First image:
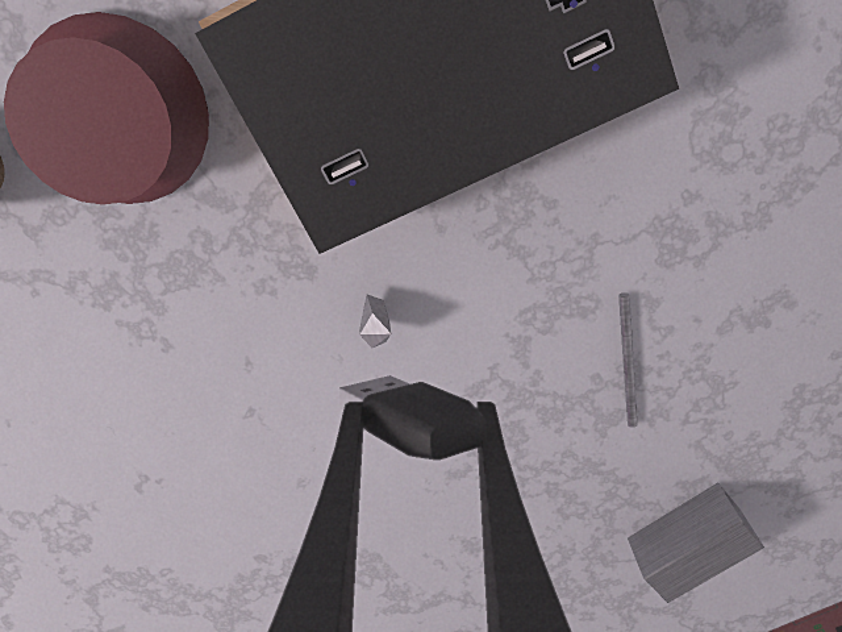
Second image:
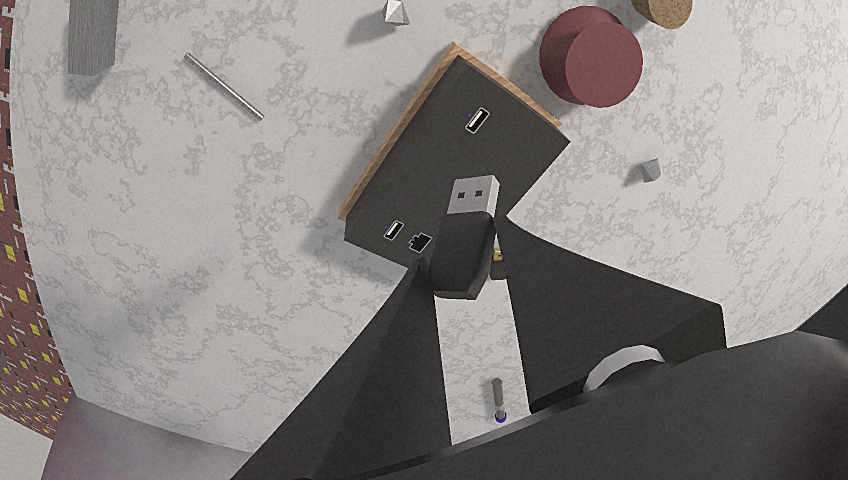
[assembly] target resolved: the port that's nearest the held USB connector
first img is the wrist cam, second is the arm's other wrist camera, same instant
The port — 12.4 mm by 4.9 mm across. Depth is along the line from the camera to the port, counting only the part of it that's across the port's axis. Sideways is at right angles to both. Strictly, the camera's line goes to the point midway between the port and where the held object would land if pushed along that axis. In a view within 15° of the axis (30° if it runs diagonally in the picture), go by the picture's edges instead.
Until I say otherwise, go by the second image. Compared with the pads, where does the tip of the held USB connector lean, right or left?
Right
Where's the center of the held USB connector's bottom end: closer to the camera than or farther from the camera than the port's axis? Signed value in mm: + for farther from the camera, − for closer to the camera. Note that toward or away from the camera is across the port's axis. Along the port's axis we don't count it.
-25
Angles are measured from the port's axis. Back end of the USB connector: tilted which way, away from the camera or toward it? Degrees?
Away from the camera, 16°
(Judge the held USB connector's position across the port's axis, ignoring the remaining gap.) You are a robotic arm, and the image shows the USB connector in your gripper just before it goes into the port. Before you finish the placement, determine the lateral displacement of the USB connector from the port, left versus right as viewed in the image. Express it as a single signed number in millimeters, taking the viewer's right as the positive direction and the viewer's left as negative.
-10 mm
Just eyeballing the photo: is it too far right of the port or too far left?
It's too far left.
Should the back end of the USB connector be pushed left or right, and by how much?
Right, 30°
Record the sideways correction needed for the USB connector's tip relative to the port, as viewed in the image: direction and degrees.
Left, 30°
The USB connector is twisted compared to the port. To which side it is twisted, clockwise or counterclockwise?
Clockwise
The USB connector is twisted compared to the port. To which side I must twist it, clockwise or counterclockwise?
Counterclockwise
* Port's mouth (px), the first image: x=344, y=166
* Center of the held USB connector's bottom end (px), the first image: x=365, y=391
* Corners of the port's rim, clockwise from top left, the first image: x=322, y=168, x=359, y=150, x=366, y=165, x=330, y=182
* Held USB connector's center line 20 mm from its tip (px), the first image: x=417, y=416
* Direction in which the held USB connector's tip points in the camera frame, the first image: [-0.53, -0.14, 0.84]
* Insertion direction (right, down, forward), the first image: [-0.02, -0.42, 0.91]
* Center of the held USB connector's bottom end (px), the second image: x=477, y=181
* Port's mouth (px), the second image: x=477, y=120
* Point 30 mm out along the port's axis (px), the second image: x=492, y=145
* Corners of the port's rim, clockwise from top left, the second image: x=481, y=108, x=488, y=113, x=473, y=132, x=466, y=127
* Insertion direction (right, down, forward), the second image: [-0.11, -0.61, 0.78]
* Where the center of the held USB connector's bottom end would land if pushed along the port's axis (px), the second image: x=435, y=89
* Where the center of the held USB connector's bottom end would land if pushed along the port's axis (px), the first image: x=379, y=245
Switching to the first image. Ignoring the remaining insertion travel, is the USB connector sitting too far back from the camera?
Yes.
